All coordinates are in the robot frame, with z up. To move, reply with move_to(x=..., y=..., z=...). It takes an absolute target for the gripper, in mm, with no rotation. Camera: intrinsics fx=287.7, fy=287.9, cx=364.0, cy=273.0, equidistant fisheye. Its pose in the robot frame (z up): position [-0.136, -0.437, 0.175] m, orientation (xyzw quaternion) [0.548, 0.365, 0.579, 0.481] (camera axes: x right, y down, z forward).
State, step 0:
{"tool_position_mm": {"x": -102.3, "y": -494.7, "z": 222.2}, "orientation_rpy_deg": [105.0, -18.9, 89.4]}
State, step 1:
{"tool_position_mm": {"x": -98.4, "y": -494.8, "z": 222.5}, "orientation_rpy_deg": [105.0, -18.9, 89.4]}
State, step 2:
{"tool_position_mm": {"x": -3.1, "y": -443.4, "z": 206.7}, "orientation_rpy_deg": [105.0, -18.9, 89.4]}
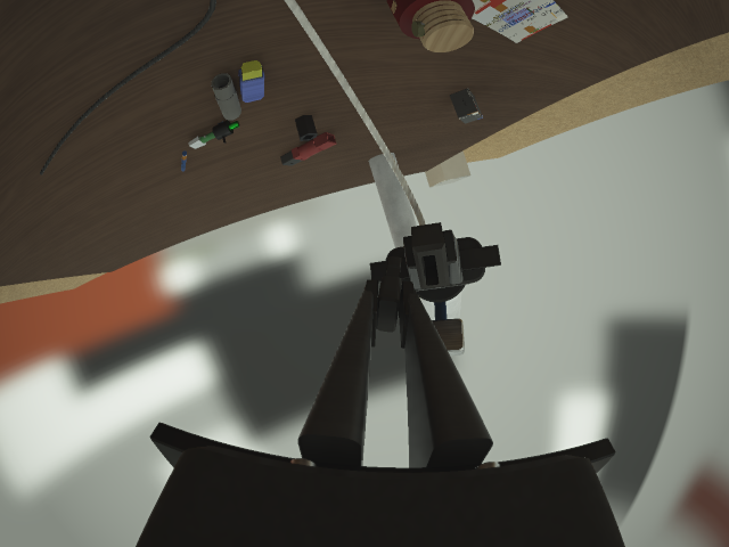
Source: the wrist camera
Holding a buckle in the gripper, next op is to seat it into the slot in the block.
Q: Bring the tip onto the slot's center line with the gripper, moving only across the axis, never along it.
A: move_to(x=-3.7, y=-425.3, z=213.0)
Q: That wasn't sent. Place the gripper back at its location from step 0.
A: move_to(x=-102.3, y=-494.7, z=222.2)
